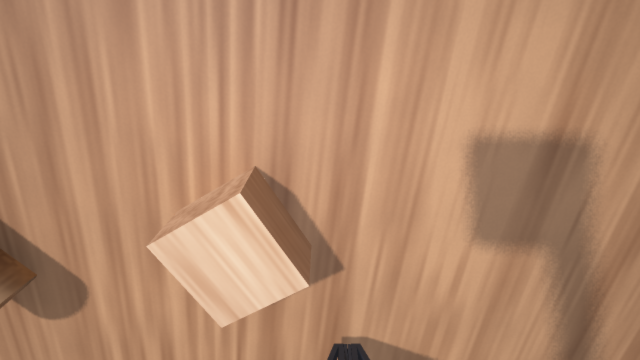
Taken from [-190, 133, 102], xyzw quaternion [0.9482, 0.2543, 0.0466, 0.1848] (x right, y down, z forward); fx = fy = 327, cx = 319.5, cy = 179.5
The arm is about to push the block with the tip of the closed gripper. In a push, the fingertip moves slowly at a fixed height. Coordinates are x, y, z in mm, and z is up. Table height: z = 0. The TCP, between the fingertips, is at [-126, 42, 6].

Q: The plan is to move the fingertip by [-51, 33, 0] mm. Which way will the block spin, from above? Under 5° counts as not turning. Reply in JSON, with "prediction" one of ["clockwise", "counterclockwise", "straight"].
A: {"prediction": "counterclockwise"}

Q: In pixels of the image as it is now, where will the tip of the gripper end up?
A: [269, 229]
